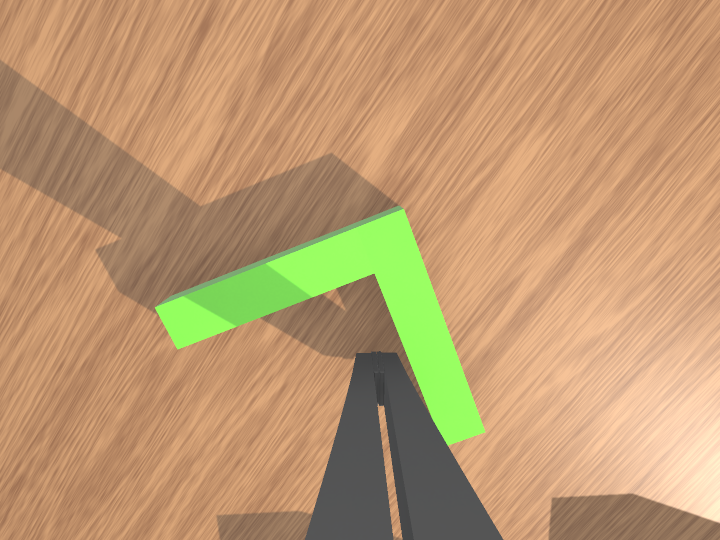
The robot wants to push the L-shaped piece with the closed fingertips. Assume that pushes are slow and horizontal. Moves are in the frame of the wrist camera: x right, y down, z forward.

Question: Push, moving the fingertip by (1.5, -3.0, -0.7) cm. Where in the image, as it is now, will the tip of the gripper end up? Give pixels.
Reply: (415, 292)

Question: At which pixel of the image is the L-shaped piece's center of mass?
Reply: (353, 310)

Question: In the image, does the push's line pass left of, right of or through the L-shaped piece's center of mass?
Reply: Right of it

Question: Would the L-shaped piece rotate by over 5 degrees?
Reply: Yes
